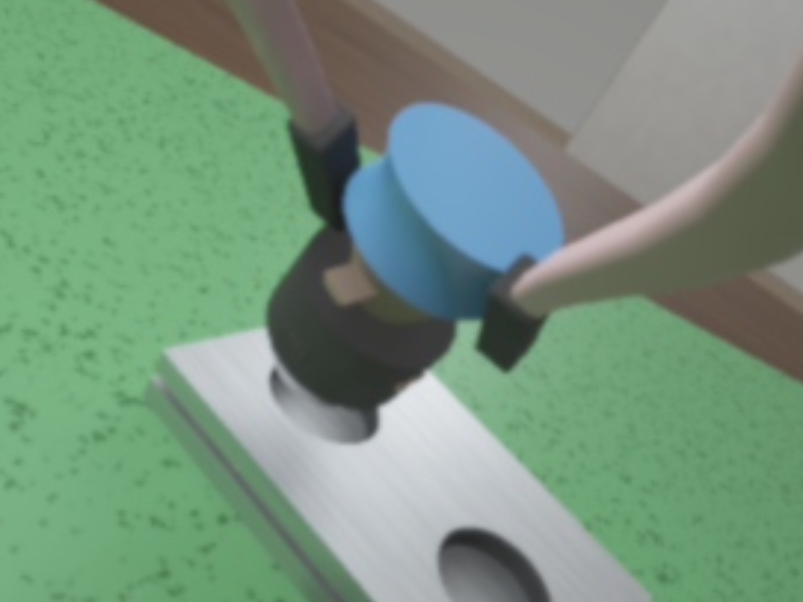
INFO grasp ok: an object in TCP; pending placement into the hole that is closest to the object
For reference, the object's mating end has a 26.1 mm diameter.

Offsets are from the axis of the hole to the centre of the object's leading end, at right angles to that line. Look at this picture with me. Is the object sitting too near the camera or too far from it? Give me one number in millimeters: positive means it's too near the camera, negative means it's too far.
+4.5 mm

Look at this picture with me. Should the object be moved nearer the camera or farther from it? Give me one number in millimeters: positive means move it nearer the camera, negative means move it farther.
-4.5 mm

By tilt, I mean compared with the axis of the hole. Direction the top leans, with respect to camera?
Toward the camera.

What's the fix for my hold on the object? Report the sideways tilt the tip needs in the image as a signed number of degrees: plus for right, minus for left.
7.9°

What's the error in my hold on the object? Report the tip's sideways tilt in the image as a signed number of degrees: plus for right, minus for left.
-7.9°

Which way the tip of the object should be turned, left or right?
It should be turned to the right.

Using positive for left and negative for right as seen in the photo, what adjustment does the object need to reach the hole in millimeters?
-5.2 mm

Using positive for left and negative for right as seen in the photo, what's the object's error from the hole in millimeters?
+5.2 mm
